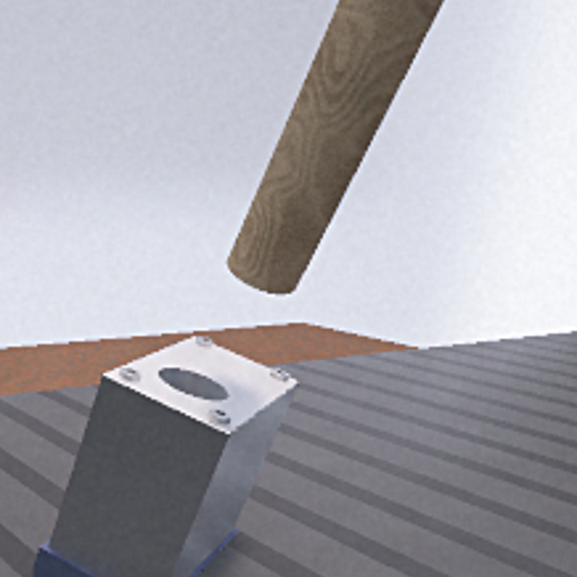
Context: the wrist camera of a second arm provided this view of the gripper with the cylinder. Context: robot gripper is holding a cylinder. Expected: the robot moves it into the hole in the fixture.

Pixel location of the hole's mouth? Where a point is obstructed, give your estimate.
(193, 383)

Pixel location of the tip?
(261, 273)

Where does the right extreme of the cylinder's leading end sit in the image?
(296, 287)

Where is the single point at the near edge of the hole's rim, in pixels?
(188, 394)

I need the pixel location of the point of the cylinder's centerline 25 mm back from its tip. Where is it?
(303, 185)

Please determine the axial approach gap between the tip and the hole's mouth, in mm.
31.8

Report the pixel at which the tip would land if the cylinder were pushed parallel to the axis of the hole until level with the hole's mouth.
(219, 379)

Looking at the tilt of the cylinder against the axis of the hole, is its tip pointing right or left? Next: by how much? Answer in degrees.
3.3° left

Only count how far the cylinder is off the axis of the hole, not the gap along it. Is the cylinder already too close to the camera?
No

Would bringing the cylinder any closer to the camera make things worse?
No

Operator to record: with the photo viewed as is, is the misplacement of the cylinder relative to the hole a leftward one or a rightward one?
Rightward

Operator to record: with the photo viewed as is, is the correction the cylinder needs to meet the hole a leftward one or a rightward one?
Leftward

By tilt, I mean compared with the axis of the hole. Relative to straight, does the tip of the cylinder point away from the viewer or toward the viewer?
away
